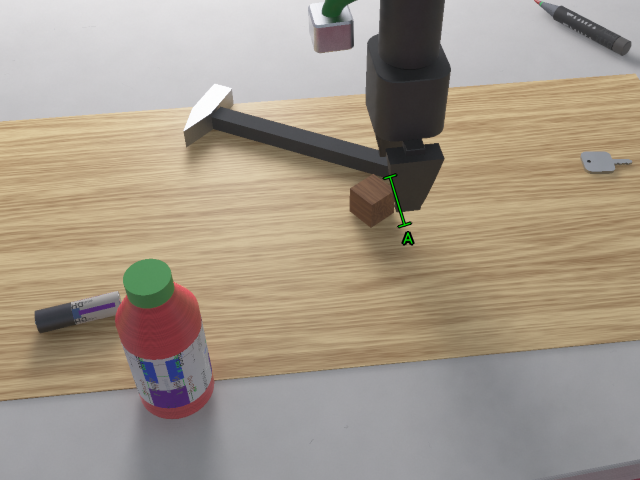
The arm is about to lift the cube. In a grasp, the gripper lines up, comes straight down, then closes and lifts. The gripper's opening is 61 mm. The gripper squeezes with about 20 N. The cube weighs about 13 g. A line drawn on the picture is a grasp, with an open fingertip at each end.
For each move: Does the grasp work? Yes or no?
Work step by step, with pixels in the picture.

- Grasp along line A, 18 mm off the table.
Open fingertips: [389, 176] and [404, 224]
Way in: clear.
The fingers overlap it by 10 mm from their tips.
They meet a corner or a slope.
That's too steep for friction to hold.
Answer: No
